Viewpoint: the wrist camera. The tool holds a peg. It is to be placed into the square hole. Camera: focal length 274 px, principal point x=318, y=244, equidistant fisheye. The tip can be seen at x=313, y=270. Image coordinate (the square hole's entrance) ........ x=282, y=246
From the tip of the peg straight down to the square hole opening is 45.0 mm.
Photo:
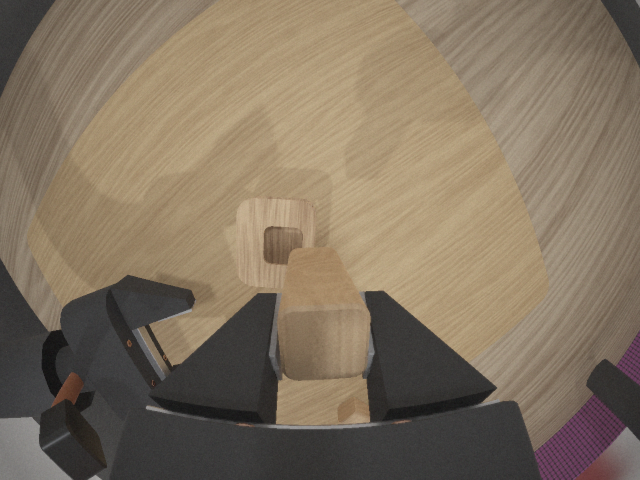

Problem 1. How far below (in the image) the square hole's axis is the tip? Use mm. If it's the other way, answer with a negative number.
2.6
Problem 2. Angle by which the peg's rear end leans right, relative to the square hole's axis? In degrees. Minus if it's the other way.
3
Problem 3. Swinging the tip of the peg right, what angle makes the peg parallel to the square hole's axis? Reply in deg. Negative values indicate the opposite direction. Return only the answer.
3
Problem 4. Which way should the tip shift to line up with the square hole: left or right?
left
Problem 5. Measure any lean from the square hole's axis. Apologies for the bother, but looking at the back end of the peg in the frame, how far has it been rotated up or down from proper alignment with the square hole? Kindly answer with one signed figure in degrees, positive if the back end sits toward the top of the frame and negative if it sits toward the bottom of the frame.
+2°
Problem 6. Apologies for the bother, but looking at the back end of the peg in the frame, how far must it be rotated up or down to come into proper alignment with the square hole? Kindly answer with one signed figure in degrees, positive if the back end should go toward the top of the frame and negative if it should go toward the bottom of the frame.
-2°
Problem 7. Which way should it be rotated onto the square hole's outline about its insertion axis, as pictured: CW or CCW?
CW
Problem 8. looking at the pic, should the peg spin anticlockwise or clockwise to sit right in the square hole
clockwise
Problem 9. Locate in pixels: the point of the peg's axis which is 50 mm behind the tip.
x=319, y=309
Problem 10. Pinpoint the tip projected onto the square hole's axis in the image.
x=272, y=265
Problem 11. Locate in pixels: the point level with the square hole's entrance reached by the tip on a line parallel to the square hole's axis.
x=314, y=249
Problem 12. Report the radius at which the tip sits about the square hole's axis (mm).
22.2 mm
